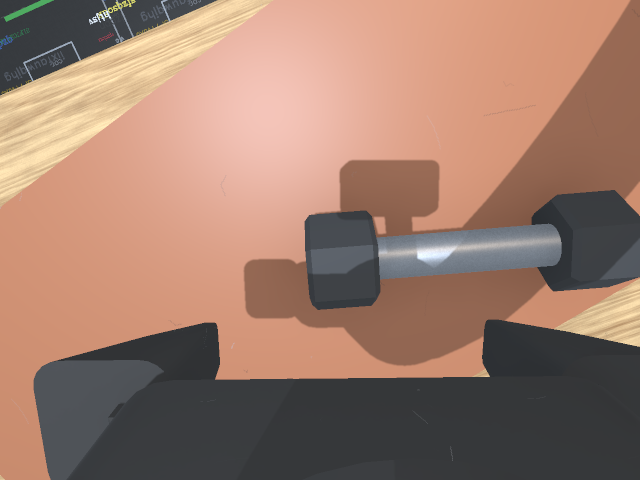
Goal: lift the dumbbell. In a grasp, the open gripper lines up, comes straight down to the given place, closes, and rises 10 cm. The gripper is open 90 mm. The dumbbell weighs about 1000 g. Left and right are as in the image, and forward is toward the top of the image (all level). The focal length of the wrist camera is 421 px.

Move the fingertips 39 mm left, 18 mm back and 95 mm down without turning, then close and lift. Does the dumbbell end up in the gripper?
No

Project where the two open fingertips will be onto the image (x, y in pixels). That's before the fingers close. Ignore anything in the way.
[190, 298] and [348, 296]

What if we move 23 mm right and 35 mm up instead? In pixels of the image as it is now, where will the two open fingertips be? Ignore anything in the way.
[274, 406] and [622, 402]

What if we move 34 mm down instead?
[237, 307] and [452, 305]

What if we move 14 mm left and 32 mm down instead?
[203, 309] and [419, 306]

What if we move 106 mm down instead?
[261, 262] and [414, 260]

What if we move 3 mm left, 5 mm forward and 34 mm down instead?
[230, 295] and [446, 293]

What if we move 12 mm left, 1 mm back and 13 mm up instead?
[171, 368] and [461, 365]

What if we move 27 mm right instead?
[298, 344] and [562, 341]
